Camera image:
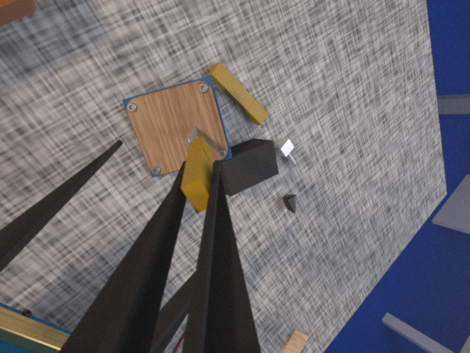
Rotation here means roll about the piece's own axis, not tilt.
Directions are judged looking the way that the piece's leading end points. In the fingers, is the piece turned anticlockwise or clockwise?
Anticlockwise

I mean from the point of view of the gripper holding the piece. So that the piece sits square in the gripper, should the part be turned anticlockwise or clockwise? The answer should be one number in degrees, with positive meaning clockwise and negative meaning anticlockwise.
23
